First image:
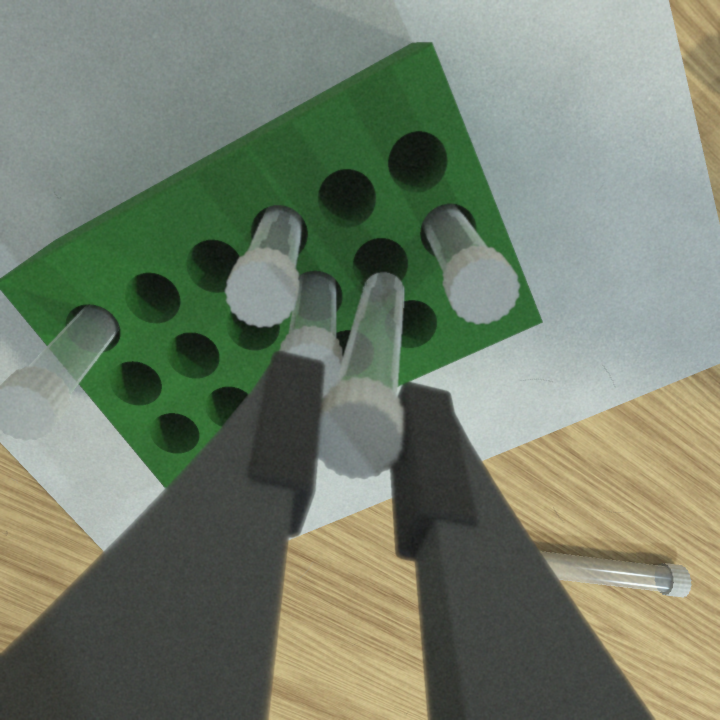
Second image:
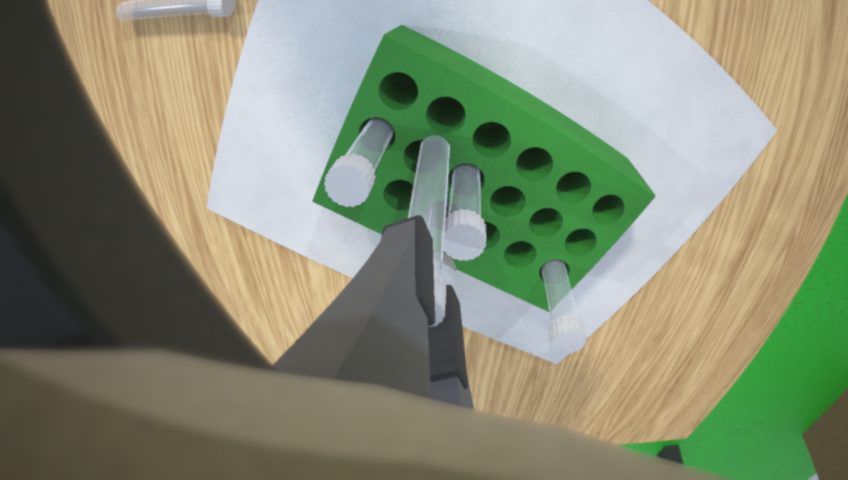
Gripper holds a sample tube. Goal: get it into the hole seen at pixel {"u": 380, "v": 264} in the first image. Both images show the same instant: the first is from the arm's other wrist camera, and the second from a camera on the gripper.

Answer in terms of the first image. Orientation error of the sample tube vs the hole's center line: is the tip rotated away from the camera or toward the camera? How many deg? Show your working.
Tip at (383, 291)
50 mm back along its center line: (366, 389)
If it were straight, that would be at (407, 408)
The difference has a component of 24.8 px toward the camera
At about 5.58 px/mm, that's 24.8 / 5.58 = 4.4 mm
Its rear end leans asin(4.4 / 50) = 5° that way, so its tip points away from the camera
Answer: 5° away
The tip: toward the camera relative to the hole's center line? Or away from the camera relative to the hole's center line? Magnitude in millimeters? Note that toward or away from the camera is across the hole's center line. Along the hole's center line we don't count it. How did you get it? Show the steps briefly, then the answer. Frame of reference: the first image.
The first image: tip at (383, 291), hole at (380, 264)
The second image: tip at (435, 146), hole at (422, 157)
Let g be the gap along the axis, d the offset away from the first image's camera, and s the offset to the right in the first image
s ≈ -0.4 mm
In the first image it looks 6.0 mm out along the axis: 0.33 g + 0.94 d = 6.0
In the second image it looks -4.4 mm out along the axis: 0.41 g - 0.81 d - 0.42 s = -4.4
Solving: g = 0.9 mm, d = 6.1 mm
Answer: 6.1 mm away
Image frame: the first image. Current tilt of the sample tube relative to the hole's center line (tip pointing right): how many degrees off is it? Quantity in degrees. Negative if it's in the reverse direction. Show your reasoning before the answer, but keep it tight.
Tip at (383, 291)
50 mm back along its center line: (366, 389)
If it were straight, that would be at (407, 408)
The difference has a component of 36.1 px left
At about 6.53 px/mm, that's 36.1 / 6.53 = 5.5 mm
Its rear end leans asin(5.5 / 50) = 6° that way, so its tip points right
Answer: +6
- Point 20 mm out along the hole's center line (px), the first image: (387, 298)
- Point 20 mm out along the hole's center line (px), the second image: (414, 185)
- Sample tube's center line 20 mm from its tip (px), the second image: (431, 182)
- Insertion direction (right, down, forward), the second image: [0.11, -0.58, 0.81]
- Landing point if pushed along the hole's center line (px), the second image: (435, 145)
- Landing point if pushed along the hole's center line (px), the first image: (383, 289)
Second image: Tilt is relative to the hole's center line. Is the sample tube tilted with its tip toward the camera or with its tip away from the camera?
It's tilted 8° with its tip toward the camera.
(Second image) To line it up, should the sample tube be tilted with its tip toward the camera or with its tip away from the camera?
Tilt it 8° with its tip away from the camera.
